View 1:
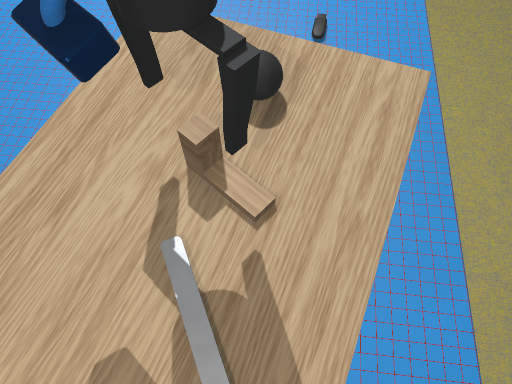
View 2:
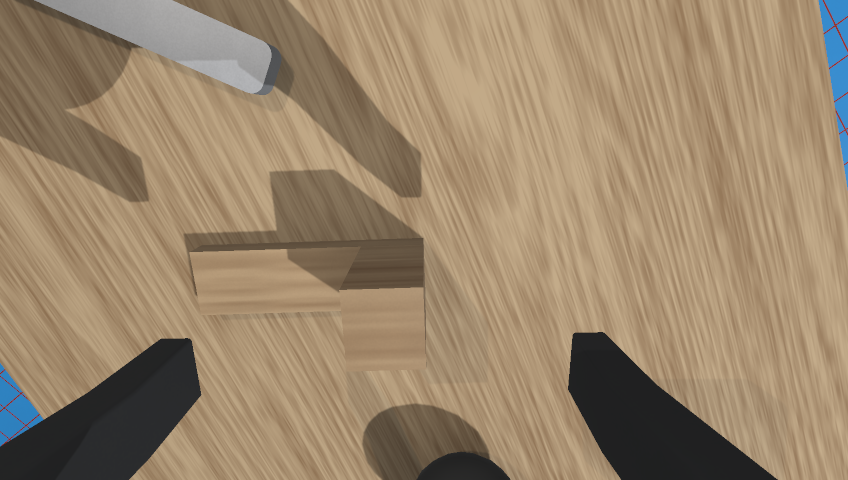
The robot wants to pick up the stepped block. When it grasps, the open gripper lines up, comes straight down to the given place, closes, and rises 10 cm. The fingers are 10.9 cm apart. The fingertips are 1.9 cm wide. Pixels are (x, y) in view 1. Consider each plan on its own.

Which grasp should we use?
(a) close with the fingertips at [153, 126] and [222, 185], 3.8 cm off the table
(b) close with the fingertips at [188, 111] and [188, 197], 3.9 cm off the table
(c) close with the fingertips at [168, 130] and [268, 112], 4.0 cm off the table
(a)

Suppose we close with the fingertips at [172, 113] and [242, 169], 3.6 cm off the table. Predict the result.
It's held firmly, and lifts cleanly.

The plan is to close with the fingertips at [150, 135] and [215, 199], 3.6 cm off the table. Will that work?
No

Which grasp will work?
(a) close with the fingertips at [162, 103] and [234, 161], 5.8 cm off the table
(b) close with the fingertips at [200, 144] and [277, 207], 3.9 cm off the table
(a)

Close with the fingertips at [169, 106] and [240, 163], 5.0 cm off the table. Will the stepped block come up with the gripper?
Yes

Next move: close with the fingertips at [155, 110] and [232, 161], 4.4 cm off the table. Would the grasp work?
Yes.
